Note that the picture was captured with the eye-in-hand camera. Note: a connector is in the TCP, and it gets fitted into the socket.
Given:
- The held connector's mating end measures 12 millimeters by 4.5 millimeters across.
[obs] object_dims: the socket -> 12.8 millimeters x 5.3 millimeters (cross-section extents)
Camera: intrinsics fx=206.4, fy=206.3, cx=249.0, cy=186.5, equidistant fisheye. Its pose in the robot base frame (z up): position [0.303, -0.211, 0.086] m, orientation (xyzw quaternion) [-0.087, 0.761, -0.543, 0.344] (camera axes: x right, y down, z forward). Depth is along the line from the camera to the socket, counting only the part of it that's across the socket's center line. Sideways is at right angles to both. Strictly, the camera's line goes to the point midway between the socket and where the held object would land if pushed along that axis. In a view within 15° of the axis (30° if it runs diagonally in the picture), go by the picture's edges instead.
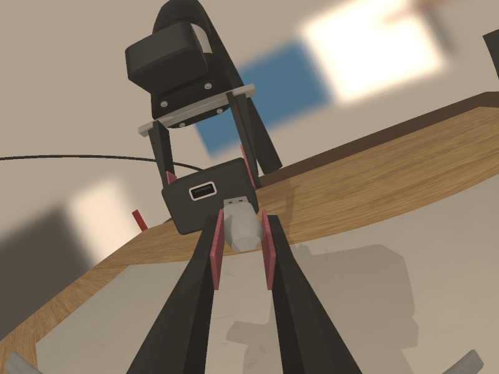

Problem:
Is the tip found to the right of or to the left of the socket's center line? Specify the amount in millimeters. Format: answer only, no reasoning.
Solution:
Right, 18.3 mm
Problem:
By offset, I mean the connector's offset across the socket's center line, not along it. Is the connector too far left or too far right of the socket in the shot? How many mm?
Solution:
Right, 18.3 mm
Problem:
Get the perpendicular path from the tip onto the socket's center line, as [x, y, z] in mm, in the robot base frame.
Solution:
[11.3, 8.4, 12.0]
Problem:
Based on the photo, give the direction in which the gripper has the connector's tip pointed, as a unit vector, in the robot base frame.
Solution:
[0.63, -0.76, 0.16]
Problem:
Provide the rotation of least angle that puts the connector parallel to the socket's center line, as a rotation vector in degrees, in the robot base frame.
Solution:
[5, 3, -6]
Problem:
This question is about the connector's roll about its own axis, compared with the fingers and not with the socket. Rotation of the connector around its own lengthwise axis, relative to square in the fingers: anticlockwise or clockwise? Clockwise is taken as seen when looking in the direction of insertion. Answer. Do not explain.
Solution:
Anticlockwise
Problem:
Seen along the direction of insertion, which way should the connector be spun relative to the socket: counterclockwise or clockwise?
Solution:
It should be spun counterclockwise.
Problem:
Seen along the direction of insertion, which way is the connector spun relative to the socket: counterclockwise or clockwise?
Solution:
It's spun clockwise.
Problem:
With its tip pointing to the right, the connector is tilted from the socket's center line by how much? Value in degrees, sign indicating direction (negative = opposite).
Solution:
-8
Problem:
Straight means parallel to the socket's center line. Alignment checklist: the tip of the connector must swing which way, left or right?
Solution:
right
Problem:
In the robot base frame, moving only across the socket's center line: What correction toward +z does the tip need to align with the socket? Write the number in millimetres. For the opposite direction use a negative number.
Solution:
12.0
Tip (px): [235, 201]
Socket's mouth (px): [202, 191]
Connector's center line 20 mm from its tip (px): [239, 218]
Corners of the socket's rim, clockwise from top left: [190, 190], [211, 183], [215, 192], [193, 199]
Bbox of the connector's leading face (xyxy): [223, 195, 247, 207]
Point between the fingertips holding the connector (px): [242, 224]
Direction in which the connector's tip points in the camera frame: [-0.15, -0.29, 0.94]
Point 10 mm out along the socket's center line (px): [198, 196]
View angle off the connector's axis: 22 degrees
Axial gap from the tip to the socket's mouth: 3.4 mm
